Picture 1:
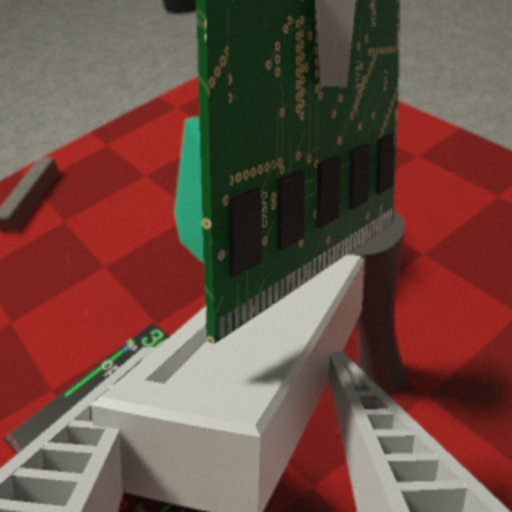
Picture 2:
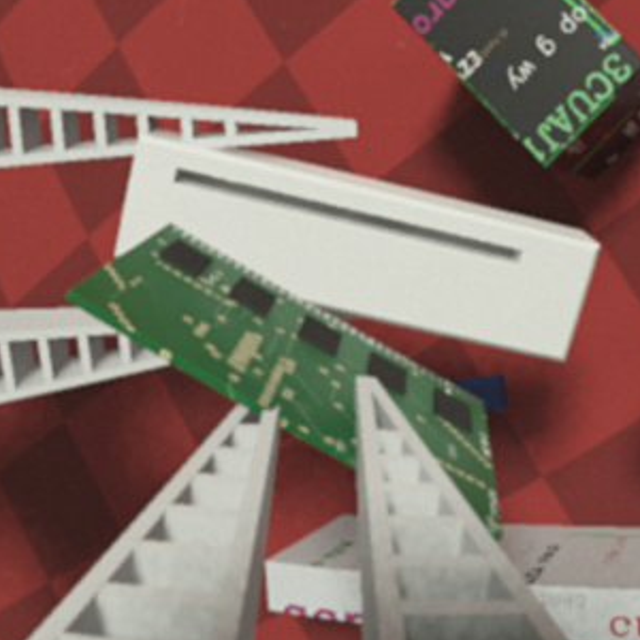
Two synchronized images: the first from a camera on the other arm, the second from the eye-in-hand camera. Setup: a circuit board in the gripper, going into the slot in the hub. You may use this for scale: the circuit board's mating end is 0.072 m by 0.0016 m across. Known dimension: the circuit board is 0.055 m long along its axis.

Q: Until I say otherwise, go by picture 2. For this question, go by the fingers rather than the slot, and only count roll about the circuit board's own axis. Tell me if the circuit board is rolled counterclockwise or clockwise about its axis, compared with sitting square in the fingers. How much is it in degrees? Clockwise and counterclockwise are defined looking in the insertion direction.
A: clockwise, 27 degrees
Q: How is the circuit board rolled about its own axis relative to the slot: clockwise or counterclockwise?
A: clockwise
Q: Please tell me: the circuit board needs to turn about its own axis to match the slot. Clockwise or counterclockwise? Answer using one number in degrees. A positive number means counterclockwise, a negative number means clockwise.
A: 16
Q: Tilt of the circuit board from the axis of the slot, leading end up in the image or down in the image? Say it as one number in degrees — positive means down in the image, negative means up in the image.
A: 1
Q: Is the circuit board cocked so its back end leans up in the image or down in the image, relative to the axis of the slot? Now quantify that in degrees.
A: up, 1 degree
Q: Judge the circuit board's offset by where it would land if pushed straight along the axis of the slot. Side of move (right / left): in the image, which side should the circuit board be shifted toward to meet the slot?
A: Right
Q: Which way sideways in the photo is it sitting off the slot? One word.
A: left
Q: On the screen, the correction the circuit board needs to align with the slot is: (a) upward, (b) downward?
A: (a) upward
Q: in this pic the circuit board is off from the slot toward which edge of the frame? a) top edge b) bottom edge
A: b
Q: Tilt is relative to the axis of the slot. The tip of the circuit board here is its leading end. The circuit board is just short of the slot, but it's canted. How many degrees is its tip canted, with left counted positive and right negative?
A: -5°
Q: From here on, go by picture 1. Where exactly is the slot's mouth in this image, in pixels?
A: [229, 309]
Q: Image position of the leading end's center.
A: [320, 270]
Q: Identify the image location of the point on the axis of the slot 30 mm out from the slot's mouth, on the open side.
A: [230, 164]
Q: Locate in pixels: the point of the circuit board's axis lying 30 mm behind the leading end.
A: [323, 116]
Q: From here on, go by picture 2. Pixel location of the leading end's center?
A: [325, 316]
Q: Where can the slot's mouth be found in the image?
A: [349, 217]
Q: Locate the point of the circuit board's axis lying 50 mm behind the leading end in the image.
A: [290, 409]
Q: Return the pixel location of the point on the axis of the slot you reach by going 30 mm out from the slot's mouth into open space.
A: [352, 249]
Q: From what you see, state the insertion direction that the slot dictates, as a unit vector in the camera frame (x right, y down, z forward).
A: [0.03, -0.18, 0.98]
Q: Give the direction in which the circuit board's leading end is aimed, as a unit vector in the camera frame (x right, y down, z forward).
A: [0.12, -0.16, 0.98]
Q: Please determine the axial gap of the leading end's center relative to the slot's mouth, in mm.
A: 10.4 mm
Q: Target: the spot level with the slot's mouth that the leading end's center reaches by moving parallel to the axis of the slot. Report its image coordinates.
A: [326, 302]
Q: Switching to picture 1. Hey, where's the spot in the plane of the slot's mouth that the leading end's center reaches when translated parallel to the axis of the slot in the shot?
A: [318, 320]
